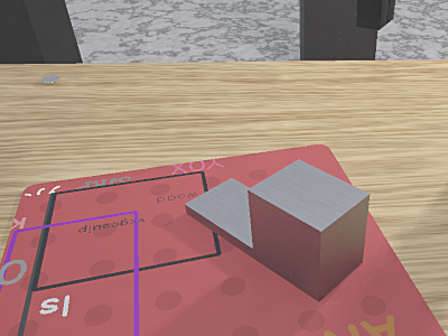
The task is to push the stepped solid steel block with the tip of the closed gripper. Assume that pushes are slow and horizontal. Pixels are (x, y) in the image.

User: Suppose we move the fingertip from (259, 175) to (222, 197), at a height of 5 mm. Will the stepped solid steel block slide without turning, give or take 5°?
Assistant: No.
